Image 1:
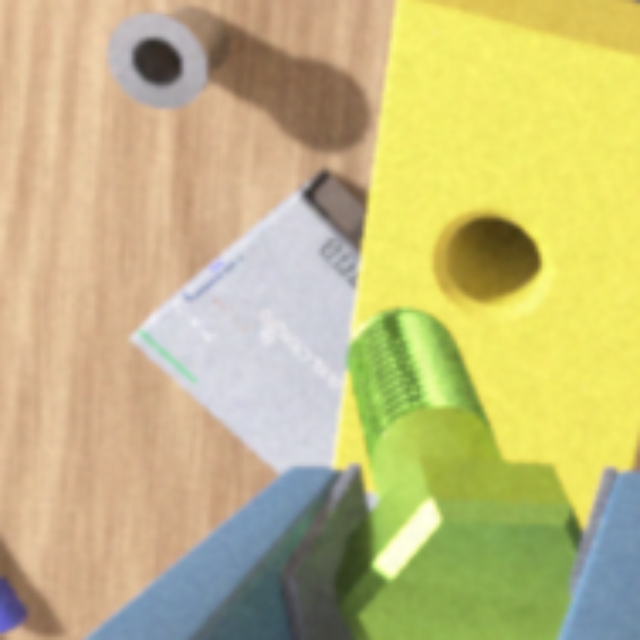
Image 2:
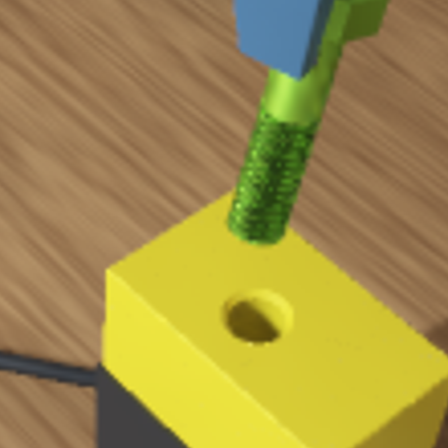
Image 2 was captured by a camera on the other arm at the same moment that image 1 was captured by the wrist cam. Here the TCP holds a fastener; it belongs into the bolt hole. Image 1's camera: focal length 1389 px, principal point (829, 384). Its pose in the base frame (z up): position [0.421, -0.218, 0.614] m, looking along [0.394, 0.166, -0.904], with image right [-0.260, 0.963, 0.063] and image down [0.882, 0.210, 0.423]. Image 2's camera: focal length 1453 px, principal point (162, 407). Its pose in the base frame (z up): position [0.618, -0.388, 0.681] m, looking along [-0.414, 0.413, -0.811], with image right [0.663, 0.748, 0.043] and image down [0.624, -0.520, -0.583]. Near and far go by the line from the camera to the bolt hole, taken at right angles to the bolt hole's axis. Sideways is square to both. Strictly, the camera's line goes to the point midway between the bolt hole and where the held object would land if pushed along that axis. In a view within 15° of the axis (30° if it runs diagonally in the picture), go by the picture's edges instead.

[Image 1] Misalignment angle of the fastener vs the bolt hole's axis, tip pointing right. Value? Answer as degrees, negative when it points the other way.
-16

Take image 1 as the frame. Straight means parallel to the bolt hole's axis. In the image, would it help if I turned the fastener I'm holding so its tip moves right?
Yes

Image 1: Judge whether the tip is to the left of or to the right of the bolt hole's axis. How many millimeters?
Left, 5 mm

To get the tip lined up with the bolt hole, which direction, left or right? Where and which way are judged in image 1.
Right

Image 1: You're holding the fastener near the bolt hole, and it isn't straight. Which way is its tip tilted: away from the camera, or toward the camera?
away

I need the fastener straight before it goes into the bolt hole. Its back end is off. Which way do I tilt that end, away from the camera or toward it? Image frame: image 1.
Away from the camera.
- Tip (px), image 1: (402, 355)
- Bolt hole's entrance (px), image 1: (492, 266)
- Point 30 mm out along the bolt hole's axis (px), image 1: (450, 360)
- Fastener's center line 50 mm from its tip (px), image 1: (477, 591)
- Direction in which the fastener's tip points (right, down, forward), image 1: [-0.38, -0.39, 0.84]
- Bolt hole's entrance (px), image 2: (257, 316)
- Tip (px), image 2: (254, 230)
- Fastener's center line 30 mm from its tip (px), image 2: (296, 93)
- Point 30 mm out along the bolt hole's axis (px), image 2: (272, 219)
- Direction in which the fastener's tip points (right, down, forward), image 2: [-0.21, 0.77, 0.61]
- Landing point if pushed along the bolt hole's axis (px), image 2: (241, 328)
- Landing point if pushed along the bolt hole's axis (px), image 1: (452, 259)
